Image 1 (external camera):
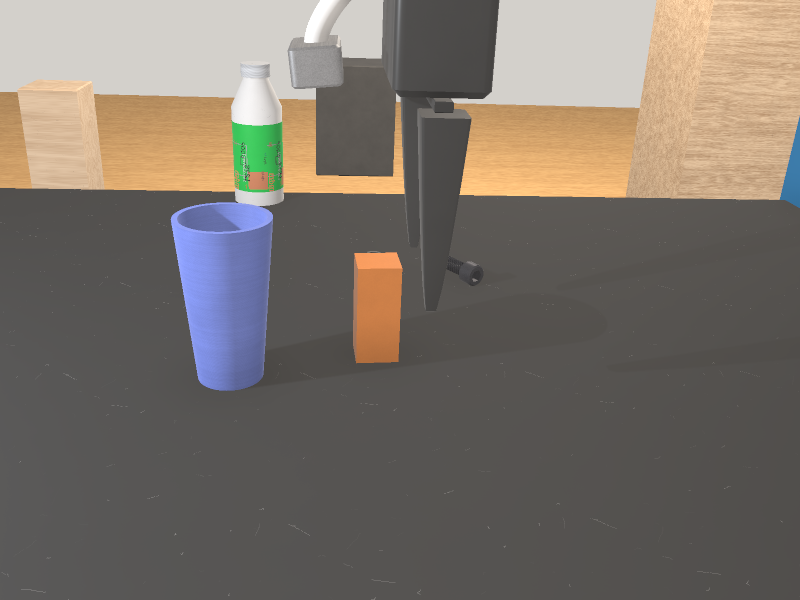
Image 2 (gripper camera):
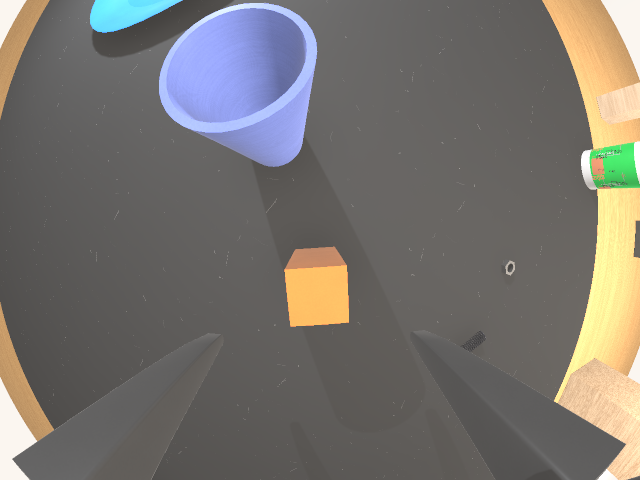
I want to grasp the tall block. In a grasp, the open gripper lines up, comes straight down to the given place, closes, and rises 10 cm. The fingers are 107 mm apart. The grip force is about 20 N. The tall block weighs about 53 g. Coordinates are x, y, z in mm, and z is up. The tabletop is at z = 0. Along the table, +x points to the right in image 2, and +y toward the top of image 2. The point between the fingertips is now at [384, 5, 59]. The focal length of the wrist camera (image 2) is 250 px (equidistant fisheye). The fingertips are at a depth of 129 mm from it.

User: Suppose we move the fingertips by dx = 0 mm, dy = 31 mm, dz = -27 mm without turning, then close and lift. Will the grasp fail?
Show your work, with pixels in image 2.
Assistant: Open fingertips: [231, 274] and [399, 272]
Their height above the table: 33 mm
Way in: clear.
The fingers overlap it by 37 mm from their tips.
Width at the pads: 29 mm
Once gripped, the pads press on it head-on.
Weight: about 53 g
Center of mass: [316, 279], 2 mm horizontally from the middle of where it's gripped
The pads can hold that.
Answer: No.

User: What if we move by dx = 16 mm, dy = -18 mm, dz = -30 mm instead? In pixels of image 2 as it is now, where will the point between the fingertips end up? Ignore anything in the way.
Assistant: [340, 342]
